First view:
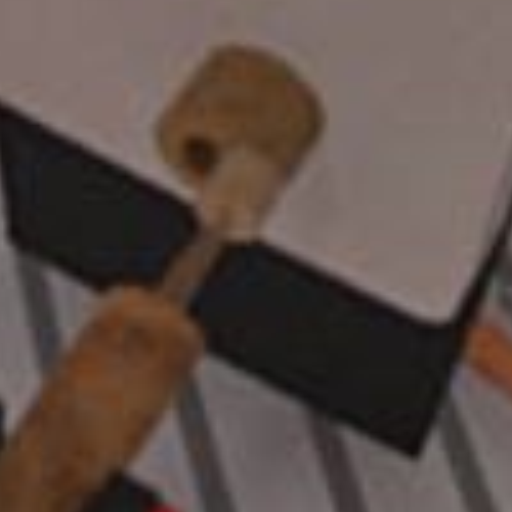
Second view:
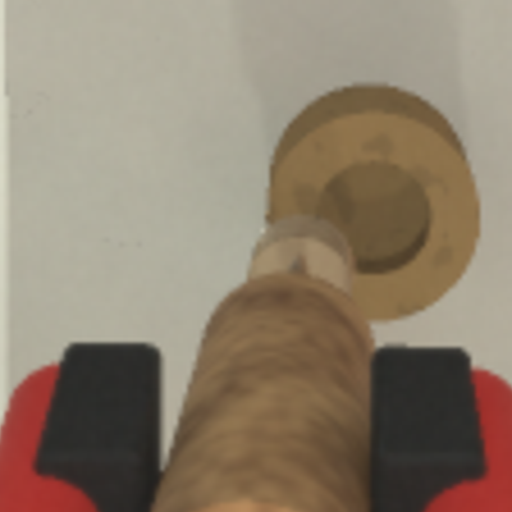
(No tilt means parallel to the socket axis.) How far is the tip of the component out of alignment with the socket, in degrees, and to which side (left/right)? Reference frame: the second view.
2 degrees, right
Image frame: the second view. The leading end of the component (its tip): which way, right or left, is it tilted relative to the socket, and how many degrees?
Right, 2°
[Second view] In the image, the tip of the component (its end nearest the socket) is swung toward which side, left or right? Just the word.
right
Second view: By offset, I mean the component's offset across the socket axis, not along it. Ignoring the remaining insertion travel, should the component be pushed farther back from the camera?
No.
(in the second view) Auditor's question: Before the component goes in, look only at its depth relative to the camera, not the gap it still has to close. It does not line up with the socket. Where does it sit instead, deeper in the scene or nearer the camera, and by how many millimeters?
Deeper in the scene, 3.7 mm
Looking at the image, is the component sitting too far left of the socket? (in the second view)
Yes
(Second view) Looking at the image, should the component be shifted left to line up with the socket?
No
